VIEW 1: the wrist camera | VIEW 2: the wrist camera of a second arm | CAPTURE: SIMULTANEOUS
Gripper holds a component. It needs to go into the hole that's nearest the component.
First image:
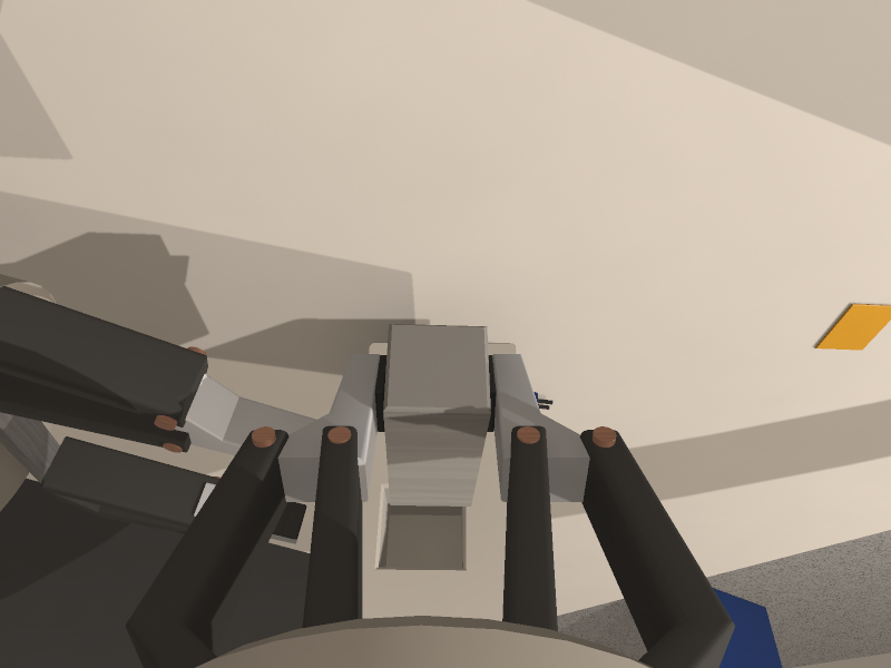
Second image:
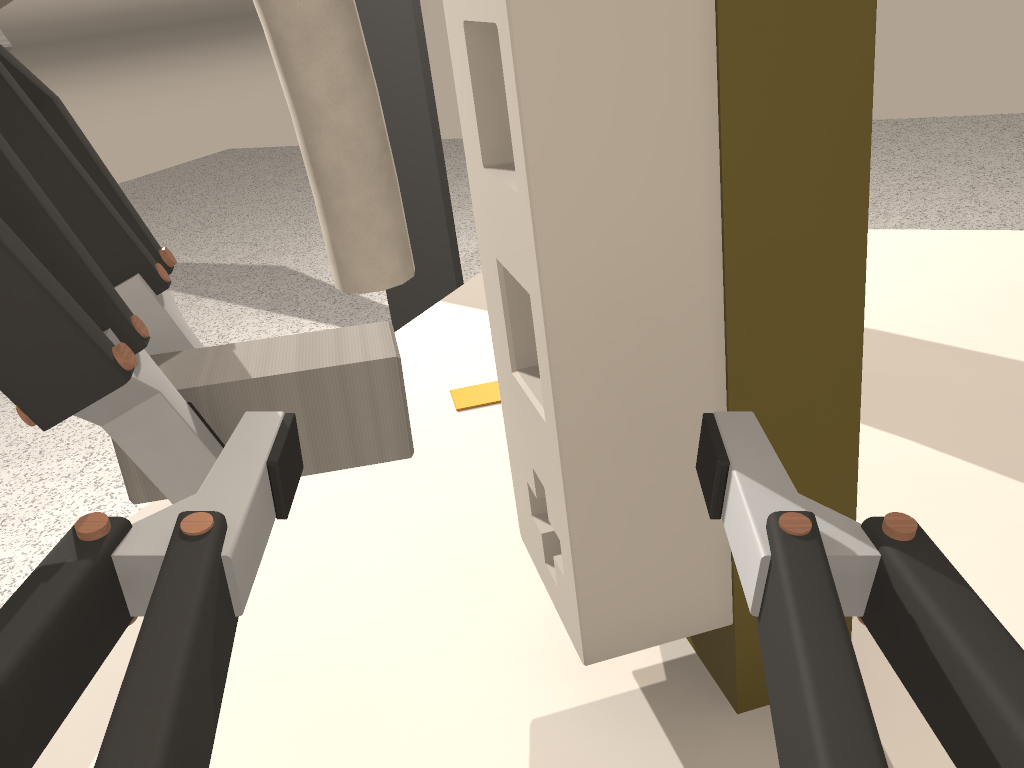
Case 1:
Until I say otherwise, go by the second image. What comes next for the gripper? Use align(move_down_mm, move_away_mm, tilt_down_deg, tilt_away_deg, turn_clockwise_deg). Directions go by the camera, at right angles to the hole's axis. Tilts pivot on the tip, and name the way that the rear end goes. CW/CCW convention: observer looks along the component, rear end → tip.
align(-5.0, -5.8, 3, -2, 1)
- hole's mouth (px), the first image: (422, 525)
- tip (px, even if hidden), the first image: (431, 469)
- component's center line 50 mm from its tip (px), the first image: (436, 382)
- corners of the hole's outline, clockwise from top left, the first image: (384, 486), (462, 487), (463, 567), (378, 566)
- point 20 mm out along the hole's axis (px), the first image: (419, 499)
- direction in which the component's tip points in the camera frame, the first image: [-0.04, 0.57, 0.82]
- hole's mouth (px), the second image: (519, 337)
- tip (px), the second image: (403, 386)
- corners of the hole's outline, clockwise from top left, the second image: (497, 263), (529, 297), (543, 416), (512, 370)
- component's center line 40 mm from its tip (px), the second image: (212, 416)
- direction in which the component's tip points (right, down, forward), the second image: [0.98, -0.15, 0.15]
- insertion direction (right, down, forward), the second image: [0.96, -0.21, 0.18]
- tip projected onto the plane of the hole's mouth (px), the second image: (519, 361)
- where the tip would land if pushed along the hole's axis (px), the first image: (433, 504)
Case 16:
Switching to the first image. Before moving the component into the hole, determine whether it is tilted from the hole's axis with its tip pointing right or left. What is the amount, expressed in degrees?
left, 3°
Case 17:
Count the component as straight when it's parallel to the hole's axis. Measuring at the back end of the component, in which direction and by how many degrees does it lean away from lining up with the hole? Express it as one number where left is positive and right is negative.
-3°
